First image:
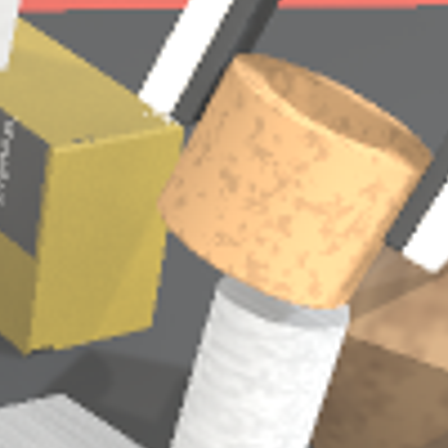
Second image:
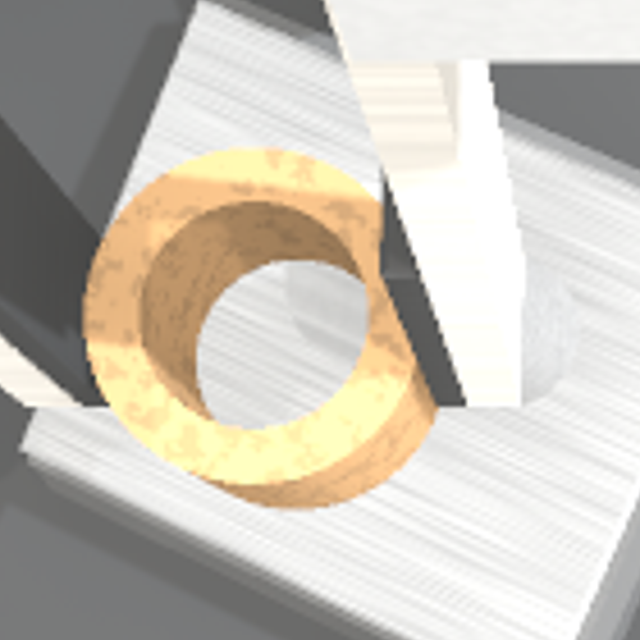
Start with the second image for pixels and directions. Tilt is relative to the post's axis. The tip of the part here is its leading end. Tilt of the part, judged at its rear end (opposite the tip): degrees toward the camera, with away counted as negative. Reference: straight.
11°

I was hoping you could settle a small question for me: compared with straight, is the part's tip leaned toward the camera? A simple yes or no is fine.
No

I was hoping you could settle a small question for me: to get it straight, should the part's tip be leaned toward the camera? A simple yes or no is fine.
Yes

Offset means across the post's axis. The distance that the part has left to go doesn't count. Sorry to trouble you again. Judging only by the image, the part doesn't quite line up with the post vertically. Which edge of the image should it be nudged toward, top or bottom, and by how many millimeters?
Top, 8.0 mm

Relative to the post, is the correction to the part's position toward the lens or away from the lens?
Toward the lens

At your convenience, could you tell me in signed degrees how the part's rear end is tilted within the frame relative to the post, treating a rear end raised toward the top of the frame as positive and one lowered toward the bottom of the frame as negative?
+9°
